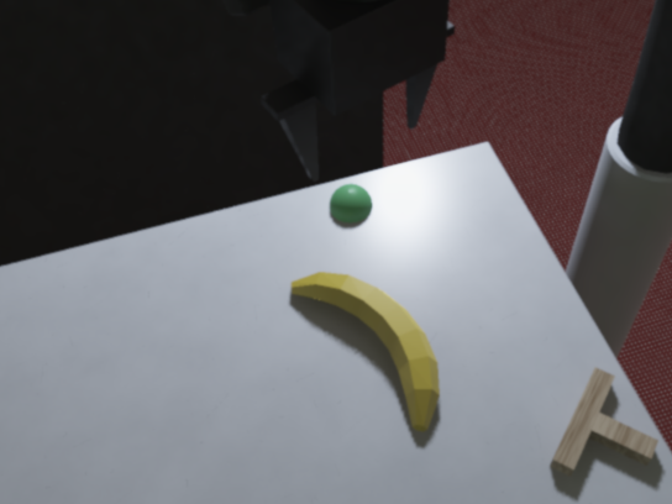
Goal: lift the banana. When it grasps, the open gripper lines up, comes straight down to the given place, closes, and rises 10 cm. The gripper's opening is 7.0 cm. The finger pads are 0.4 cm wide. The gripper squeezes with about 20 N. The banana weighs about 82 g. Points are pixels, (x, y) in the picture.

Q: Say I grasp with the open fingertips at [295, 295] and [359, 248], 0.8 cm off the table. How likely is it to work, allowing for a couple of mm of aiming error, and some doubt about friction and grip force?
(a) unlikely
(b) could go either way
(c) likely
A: b
